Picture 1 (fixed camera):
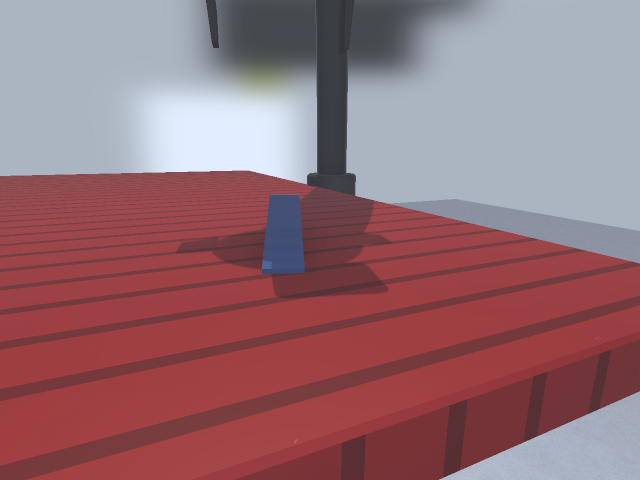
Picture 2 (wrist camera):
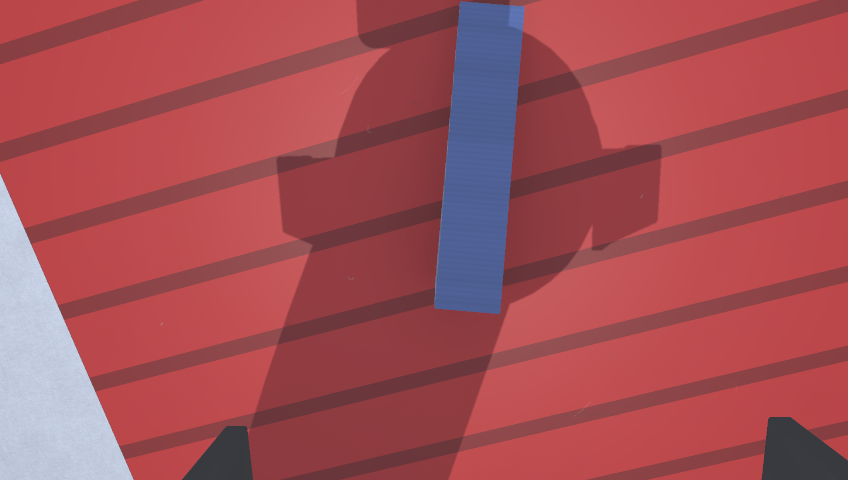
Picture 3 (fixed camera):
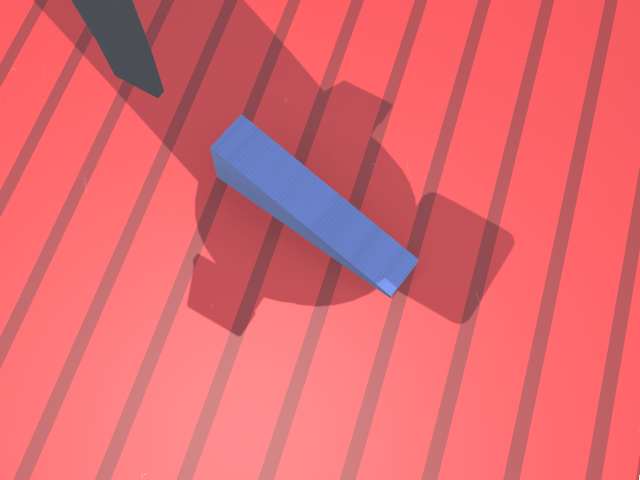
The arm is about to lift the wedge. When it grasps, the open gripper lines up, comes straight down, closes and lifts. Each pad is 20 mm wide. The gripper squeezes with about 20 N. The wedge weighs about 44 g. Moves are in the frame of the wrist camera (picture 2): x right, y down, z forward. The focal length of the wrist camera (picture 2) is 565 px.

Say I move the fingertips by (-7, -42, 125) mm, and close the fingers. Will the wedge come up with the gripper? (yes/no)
yes
